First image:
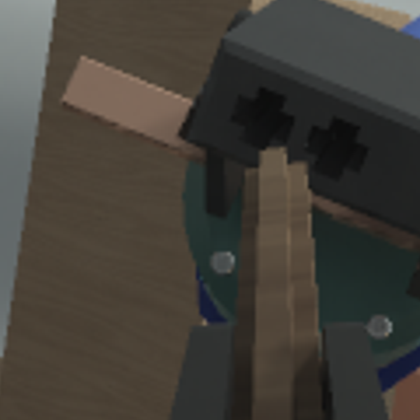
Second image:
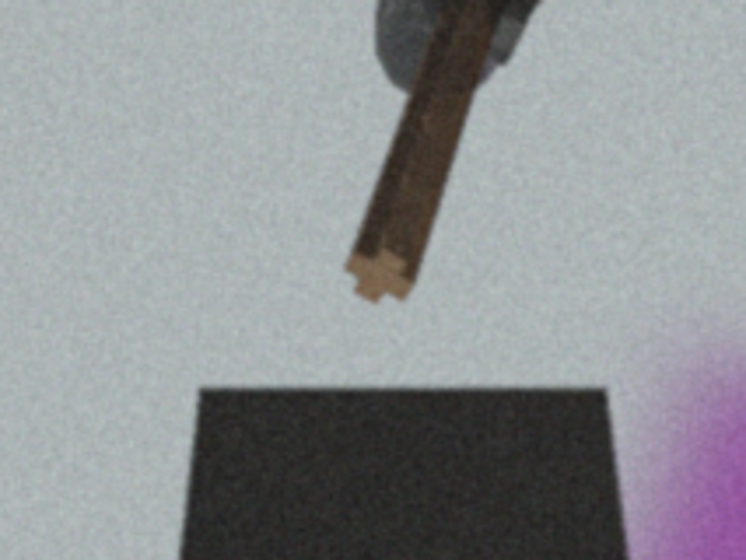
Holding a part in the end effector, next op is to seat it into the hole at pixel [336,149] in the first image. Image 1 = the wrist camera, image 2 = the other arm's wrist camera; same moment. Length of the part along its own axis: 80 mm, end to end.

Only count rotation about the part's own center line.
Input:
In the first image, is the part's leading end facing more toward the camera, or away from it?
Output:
away
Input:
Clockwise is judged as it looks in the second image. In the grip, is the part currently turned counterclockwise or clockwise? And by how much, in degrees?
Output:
clockwise, 7°
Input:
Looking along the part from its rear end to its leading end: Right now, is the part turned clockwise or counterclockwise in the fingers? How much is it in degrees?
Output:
counterclockwise, 7°
